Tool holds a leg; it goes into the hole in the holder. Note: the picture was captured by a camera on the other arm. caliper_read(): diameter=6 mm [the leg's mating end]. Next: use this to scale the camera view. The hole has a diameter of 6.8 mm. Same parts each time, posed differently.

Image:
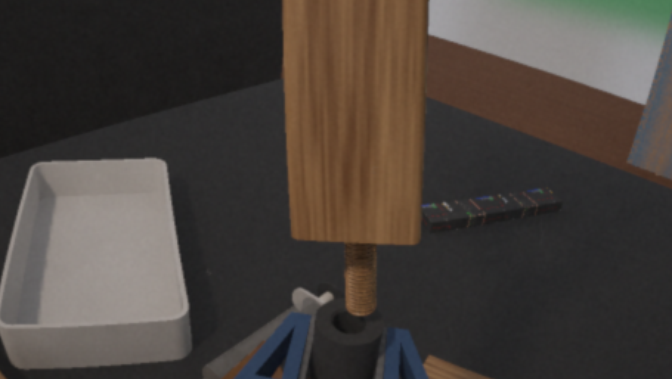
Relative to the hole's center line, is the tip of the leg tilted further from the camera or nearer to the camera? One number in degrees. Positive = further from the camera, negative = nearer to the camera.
-2
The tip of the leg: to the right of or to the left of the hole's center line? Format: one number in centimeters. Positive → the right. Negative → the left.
0.18
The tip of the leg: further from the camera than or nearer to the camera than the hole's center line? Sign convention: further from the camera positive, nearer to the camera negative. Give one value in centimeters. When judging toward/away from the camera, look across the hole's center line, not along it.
0.05
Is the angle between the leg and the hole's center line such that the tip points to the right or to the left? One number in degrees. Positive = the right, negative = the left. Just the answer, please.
8
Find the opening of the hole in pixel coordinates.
(349, 320)
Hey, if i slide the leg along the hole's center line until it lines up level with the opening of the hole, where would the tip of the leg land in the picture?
(358, 320)

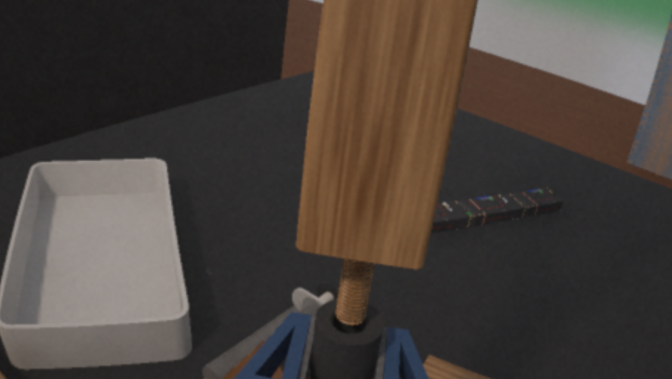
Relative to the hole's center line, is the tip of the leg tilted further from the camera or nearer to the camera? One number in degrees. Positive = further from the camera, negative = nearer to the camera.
0
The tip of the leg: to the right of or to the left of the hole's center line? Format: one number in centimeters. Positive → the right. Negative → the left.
0.00
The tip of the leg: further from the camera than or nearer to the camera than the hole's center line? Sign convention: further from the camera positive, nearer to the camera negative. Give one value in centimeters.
0.00
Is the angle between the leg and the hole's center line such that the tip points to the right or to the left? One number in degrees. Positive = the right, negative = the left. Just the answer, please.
0
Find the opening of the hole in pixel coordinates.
(349, 320)
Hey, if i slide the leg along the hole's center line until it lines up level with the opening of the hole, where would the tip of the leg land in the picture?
(349, 320)

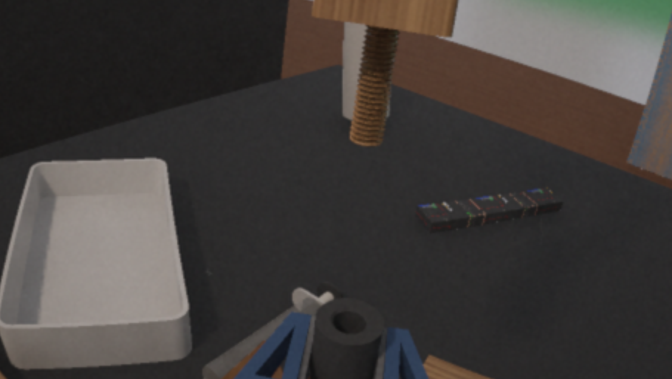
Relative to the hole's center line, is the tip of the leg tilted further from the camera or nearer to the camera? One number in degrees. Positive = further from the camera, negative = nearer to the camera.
-2
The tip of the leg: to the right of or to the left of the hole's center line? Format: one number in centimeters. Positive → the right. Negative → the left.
-0.20
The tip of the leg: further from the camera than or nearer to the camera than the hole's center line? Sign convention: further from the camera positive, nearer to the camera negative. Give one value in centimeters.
0.57
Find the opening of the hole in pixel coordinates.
(349, 320)
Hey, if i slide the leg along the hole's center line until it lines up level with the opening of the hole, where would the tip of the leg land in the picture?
(342, 300)

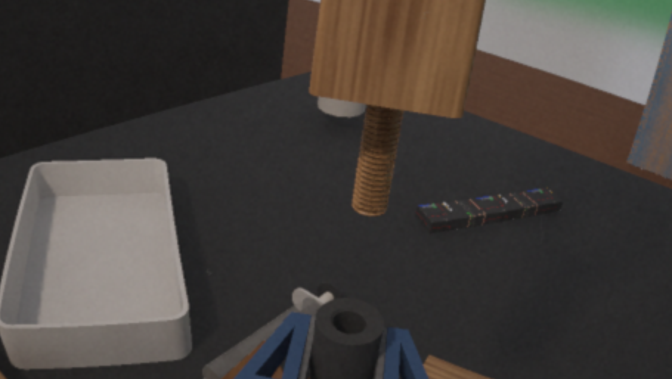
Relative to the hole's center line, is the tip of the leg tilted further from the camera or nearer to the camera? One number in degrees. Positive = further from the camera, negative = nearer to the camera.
0
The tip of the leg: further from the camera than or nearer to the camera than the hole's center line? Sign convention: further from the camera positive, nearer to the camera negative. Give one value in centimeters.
-0.34
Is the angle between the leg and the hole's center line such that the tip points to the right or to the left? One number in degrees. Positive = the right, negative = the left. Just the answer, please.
0
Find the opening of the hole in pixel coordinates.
(349, 320)
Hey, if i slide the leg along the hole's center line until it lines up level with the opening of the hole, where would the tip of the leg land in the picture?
(349, 332)

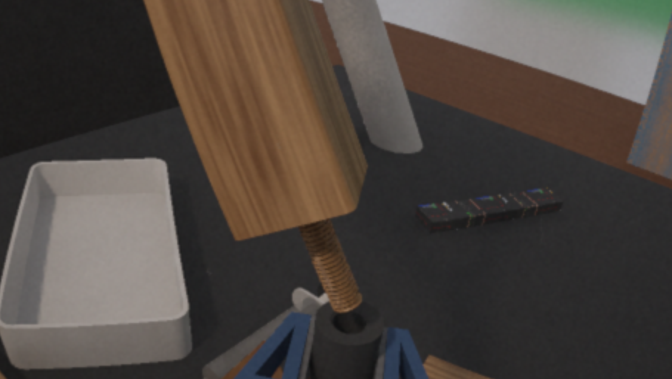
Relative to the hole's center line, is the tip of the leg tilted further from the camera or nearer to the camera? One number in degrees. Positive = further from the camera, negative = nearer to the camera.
-7
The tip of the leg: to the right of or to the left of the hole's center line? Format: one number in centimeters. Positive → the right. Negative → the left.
-0.09
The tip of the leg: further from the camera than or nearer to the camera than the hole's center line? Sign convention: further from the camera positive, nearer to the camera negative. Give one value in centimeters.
-0.39
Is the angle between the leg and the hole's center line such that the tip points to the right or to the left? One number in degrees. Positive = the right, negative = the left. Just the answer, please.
27
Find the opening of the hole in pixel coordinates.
(349, 320)
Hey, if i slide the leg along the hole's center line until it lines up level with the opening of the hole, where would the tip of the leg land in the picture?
(343, 333)

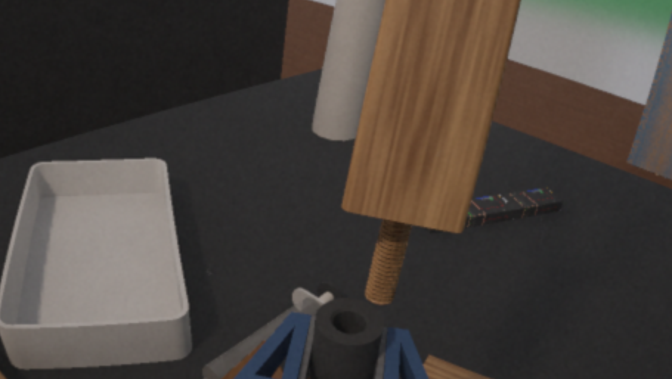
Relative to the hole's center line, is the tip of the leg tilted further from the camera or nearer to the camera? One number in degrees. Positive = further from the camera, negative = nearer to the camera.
-8
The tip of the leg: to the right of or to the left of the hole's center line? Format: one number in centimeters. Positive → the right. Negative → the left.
0.50
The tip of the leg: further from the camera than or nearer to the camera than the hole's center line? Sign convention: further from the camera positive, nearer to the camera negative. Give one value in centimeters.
0.34
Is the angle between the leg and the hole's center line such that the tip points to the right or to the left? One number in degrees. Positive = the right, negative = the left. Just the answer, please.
-3
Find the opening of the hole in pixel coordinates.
(349, 320)
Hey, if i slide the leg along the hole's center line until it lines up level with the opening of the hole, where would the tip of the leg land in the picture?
(375, 313)

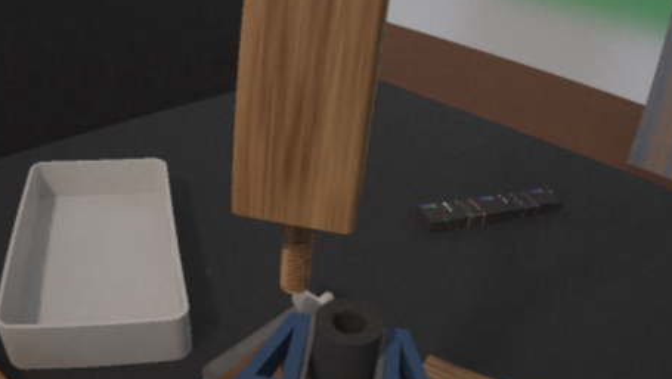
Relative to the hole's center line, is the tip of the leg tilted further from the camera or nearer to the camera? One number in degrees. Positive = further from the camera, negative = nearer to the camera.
0
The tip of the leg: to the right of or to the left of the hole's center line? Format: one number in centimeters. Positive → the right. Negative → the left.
-1.19
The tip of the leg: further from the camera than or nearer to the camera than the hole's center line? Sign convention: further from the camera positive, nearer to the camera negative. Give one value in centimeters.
0.47
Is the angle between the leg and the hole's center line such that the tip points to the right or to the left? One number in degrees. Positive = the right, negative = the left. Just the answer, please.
0
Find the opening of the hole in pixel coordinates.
(349, 320)
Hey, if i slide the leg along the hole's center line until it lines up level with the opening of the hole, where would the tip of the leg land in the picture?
(293, 298)

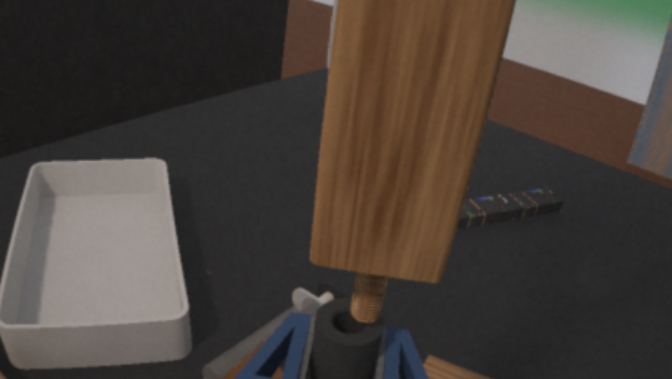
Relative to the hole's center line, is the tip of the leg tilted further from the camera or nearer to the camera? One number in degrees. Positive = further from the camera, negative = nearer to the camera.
8
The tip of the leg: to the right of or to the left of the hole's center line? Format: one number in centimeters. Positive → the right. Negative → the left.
0.28
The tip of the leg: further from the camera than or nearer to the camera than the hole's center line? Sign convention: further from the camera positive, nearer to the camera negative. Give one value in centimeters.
-0.06
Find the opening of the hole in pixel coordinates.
(349, 320)
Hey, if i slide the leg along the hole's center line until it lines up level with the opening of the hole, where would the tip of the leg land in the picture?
(363, 324)
